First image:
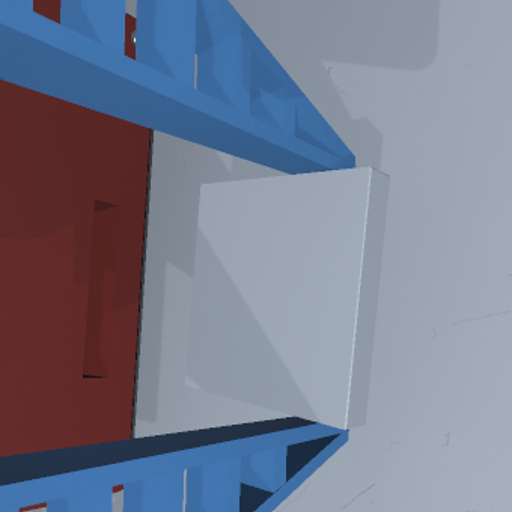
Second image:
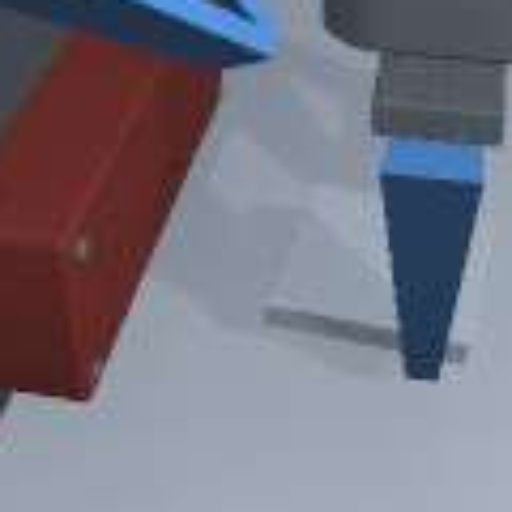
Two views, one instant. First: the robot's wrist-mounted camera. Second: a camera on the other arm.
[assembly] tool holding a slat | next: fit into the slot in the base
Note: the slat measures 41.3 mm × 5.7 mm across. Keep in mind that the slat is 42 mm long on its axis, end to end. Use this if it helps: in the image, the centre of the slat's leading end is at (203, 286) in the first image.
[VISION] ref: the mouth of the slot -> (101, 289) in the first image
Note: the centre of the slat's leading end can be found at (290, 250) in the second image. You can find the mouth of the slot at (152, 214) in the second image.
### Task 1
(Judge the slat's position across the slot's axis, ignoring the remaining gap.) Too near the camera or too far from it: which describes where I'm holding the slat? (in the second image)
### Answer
Too far from it.

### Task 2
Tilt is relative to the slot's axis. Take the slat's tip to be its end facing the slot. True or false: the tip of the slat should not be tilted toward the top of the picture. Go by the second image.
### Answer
True

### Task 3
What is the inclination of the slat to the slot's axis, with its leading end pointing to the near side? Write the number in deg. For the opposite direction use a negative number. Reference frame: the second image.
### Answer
-4

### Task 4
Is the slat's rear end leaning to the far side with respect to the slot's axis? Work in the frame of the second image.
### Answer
No

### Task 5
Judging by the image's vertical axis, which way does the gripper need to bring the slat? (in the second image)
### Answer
Up

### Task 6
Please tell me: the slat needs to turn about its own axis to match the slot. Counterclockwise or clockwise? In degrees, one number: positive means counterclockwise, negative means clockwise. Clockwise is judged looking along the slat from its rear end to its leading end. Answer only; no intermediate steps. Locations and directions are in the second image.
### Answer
-2

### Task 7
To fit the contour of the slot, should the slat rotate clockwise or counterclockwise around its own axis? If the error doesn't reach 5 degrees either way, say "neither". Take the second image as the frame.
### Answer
neither
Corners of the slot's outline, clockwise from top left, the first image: (94, 199), (119, 205), (108, 377), (82, 378)
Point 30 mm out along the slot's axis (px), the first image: (179, 285)
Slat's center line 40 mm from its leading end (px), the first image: (357, 300)
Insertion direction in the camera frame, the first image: [-0.81, -0.02, 0.59]
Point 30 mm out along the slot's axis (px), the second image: (287, 231)
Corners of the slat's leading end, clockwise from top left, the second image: (314, 184), (313, 203), (264, 323), (264, 304)
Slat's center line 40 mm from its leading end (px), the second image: (471, 285)
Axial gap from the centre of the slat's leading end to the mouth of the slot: 30.8 mm
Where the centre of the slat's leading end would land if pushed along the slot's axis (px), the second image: (154, 232)
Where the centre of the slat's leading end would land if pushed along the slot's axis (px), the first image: (122, 290)
